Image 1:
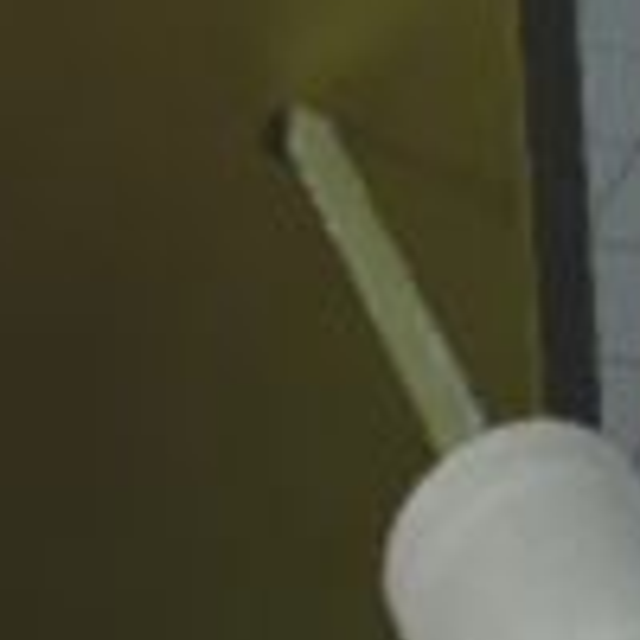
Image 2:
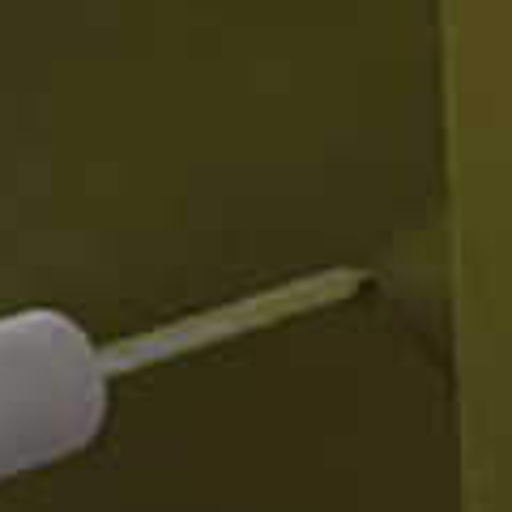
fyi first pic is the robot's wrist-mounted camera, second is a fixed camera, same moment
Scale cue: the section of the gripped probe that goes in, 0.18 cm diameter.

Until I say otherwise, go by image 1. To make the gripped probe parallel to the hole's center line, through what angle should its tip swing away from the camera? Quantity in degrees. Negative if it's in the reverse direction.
-4
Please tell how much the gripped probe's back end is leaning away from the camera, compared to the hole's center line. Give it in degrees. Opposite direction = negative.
-4
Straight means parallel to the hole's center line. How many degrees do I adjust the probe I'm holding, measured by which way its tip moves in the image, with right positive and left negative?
15°
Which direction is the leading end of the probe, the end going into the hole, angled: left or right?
left
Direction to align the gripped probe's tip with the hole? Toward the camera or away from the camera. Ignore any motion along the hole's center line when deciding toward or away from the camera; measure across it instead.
Away
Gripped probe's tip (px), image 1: (296, 107)
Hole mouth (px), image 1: (289, 135)
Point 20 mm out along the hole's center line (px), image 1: (258, 410)
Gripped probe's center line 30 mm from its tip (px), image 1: (484, 482)
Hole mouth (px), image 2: (366, 292)
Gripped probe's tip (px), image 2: (367, 273)
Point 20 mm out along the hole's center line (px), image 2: (128, 350)
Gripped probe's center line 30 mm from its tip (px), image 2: (87, 369)
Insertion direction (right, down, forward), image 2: [0.78, -0.06, 0.62]
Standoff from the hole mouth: 0.000 m
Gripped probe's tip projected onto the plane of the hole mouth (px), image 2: (369, 273)
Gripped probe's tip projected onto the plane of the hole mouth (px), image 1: (296, 105)
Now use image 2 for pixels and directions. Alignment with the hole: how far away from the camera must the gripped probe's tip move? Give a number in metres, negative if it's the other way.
0.001
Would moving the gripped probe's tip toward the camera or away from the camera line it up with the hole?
Away
